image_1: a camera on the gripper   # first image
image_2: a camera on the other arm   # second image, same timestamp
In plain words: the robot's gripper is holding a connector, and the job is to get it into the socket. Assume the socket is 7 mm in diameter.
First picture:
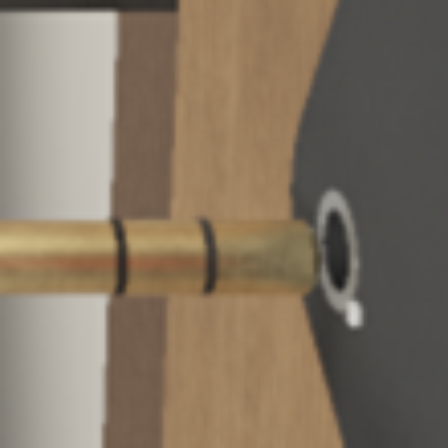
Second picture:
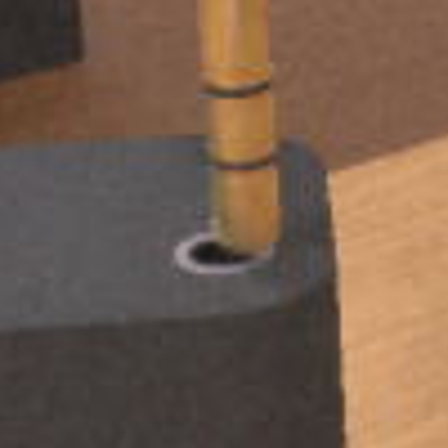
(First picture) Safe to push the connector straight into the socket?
No. Shift the connector 0.5 mm up in the image and 2.7 mm toward the camera. Then guide it straight in.
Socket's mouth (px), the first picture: (336, 250)
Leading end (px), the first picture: (312, 256)
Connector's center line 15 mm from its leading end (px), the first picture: (138, 256)
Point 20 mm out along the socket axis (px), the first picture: (99, 250)
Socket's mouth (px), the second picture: (223, 252)
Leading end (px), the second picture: (248, 244)
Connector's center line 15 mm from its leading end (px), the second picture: (238, 101)
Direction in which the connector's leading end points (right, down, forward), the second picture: [0.06, 0.93, 0.37]
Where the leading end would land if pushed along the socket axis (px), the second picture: (249, 255)
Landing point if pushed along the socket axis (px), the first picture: (326, 256)
